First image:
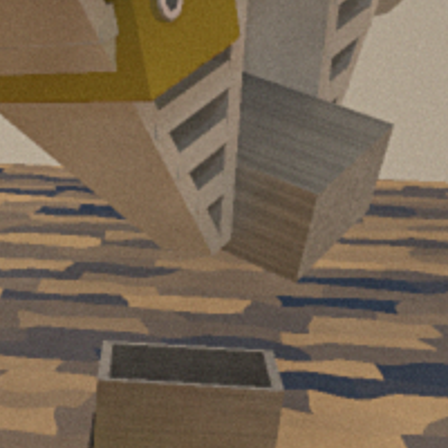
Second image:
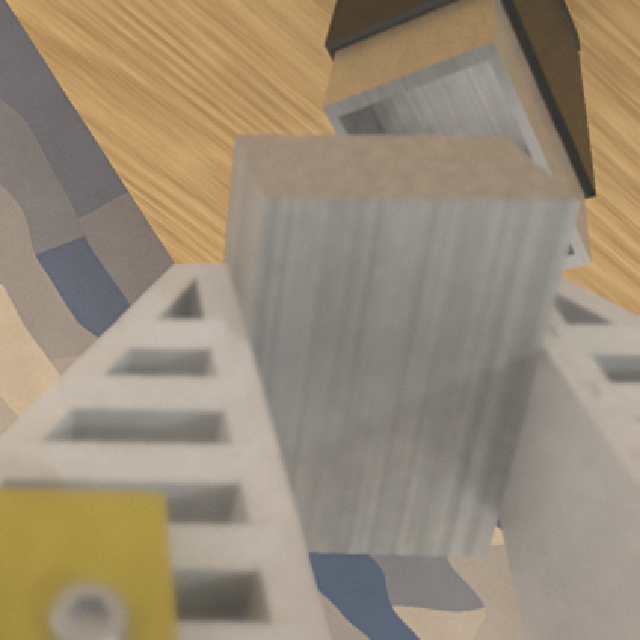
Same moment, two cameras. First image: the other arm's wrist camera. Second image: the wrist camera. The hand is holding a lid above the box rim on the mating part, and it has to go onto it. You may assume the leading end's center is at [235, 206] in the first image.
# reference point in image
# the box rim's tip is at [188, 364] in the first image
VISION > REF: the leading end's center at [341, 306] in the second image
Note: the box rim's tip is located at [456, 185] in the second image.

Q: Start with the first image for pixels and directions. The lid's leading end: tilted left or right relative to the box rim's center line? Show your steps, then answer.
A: Leading end at [235, 206]
10 mm back along its center line: [246, 146]
If it were straight, that would be at [243, 137]
The difference has a component of 3.6 px right
At about 7.07 px/mm, that's 3.6 / 7.07 = 0.5 mm
Its rear end leans asin(0.5 / 10) = 3° that way, so its leading end points left
=> Left

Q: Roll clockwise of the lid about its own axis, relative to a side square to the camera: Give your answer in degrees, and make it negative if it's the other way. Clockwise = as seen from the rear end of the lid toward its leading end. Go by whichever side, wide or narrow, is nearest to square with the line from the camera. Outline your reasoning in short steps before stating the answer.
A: Across its leading end, its midline runs from [147, 169] to [332, 247]
Square to the camera, that would run from [129, 192] to [345, 221]
So it's rolled about 25° clockwise
=> 25

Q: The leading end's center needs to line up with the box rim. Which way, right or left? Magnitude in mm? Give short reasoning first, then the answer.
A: Leading end at [235, 206], box rim at [188, 364]
Gap along the axis ≈ 22.8 mm
Pushed straight on, it lands at [218, 349]
Its miss has a component of 28.6 px right
Scale that way ≈ 6.4 px/mm
Offset = 28.6 / 6.4 = 4.5 mm
=> 4.5 mm left

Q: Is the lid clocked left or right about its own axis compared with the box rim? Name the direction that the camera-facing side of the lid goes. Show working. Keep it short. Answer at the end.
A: Across its leading end, its midline runs from [147, 169] to [332, 247]
Matched to the box rim, that would run from [128, 199] to [344, 213]
So it's rolled about 32° left
=> Left

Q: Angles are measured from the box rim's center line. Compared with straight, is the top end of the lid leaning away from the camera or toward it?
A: Toward

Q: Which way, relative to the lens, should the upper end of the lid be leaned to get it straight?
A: Away from the lens

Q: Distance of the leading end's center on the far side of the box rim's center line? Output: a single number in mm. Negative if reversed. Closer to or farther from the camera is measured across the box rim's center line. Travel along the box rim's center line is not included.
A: 8.0

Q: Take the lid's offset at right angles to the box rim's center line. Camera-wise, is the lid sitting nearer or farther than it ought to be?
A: farther

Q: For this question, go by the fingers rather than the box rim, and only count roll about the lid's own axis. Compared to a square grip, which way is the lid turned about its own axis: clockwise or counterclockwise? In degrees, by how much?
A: 0 degrees

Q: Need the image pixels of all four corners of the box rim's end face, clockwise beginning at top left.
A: [103, 340], [272, 350], [284, 391], [97, 379]

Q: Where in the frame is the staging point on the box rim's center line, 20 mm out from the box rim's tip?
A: [201, 236]

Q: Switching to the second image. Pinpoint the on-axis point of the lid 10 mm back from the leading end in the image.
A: [370, 364]

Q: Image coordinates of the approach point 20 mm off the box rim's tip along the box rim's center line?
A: [450, 306]

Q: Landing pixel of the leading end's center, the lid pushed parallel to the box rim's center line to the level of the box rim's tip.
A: [364, 170]

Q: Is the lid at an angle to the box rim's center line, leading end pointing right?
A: No

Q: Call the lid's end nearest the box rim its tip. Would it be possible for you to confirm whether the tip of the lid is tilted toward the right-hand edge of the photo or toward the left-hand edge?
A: It is tilted toward the left-hand edge.
